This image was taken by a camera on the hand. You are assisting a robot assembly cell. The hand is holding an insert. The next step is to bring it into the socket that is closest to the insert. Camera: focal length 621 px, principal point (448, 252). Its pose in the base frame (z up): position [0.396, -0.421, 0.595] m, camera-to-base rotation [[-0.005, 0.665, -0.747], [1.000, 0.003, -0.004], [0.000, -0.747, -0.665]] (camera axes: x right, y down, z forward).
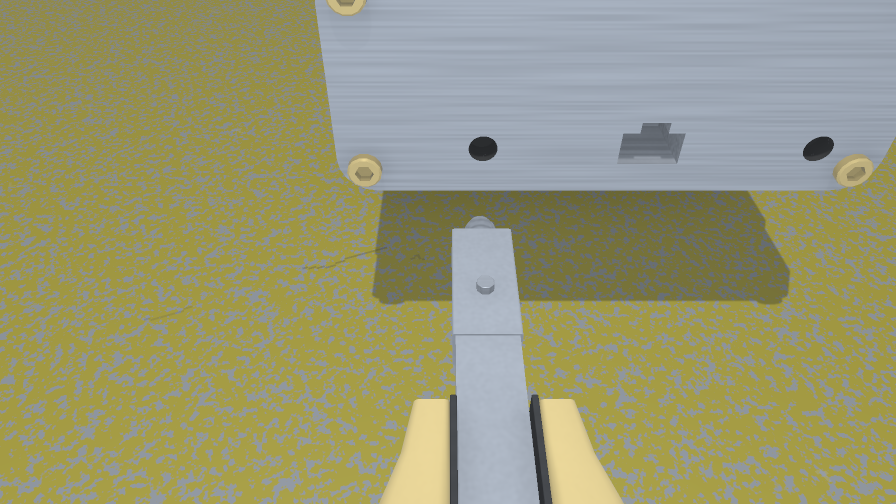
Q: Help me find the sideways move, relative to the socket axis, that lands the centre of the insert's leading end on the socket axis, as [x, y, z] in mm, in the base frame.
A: [0.0, 1.6, -0.5]
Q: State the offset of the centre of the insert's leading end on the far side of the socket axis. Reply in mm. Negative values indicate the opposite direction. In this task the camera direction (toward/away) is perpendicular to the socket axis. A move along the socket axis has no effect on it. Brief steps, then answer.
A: Leading end at (479, 223), socket at (483, 148)
Gap along the axis ≈ 24.1 mm
Pushed straight in, it lands at (474, 146)
Its miss has a component of 2.9 px toward the camera
Scale that way ≈ 4.34 px/mm
Offset = 2.9 / 4.34 = 0.7 mm
Answer: -0.7
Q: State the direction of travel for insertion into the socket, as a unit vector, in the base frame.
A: [-1.00, 0.00, 0.00]
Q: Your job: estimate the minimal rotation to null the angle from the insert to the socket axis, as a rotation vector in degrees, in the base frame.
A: [0, 0, 0]
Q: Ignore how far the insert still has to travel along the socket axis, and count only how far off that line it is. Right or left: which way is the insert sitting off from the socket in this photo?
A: left
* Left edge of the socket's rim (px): (468, 150)
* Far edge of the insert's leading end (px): (480, 231)
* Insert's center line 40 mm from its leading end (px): (492, 434)
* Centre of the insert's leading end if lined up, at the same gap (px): (489, 226)
